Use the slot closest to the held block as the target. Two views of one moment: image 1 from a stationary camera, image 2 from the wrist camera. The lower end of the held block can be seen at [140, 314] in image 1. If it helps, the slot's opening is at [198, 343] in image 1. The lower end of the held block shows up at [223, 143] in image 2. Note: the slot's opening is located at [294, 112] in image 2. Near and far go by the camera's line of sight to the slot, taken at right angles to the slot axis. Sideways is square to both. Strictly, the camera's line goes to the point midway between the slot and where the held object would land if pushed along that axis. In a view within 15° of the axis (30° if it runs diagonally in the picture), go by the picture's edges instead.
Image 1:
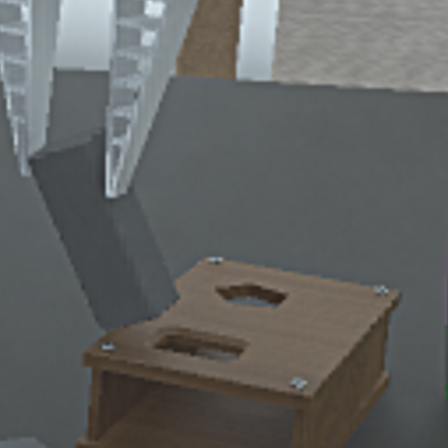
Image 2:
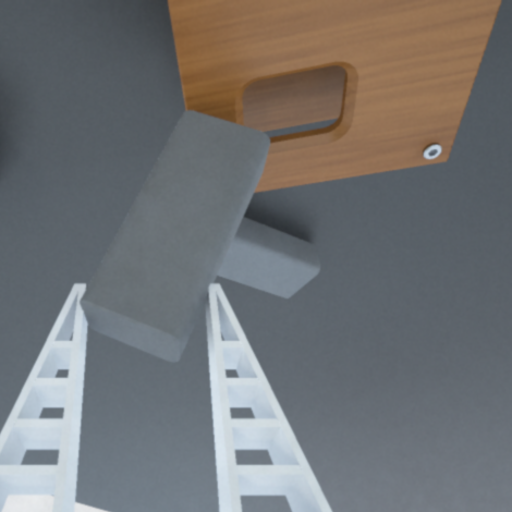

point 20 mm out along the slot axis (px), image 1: [204, 280]
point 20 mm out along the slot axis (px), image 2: [309, 162]
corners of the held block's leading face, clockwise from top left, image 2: [184, 108], [270, 134], [260, 176], [183, 152]
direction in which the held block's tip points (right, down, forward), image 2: [0.41, -0.84, 0.34]
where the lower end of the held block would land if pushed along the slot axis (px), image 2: [221, 130]
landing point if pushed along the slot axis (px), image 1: [138, 333]
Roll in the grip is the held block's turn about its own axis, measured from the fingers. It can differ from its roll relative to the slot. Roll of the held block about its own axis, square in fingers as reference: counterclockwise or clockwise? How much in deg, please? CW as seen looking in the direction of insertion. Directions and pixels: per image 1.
counterclockwise, 3°
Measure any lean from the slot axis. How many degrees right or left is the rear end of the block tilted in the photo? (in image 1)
27° left.
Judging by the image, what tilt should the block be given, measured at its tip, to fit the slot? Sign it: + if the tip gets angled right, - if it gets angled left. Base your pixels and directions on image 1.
-27°
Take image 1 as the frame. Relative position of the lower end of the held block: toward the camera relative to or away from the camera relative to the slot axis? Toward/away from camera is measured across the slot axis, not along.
away
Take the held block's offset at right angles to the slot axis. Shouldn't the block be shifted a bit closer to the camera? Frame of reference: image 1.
Yes
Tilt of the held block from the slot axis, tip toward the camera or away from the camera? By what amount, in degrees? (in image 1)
toward, 2°
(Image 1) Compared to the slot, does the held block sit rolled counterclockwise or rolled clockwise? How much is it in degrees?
clockwise, 12°
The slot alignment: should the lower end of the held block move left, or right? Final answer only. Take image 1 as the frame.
right
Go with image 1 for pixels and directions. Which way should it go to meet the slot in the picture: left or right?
Right
